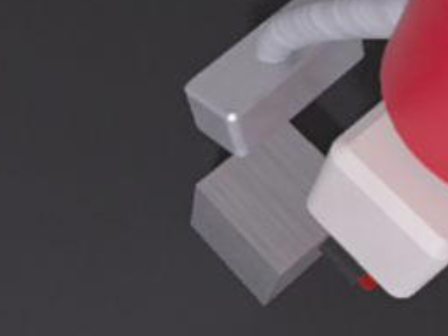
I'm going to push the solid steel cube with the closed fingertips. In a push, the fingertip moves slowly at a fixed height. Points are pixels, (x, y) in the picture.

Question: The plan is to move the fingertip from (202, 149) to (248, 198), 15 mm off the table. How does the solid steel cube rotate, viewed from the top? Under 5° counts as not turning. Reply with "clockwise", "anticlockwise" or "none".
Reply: none
